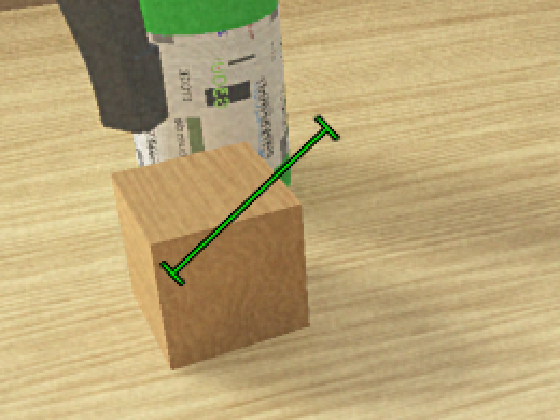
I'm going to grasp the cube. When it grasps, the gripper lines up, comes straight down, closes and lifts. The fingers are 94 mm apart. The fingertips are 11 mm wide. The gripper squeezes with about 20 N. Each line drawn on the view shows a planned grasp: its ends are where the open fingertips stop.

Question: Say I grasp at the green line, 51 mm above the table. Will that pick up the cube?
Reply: No.
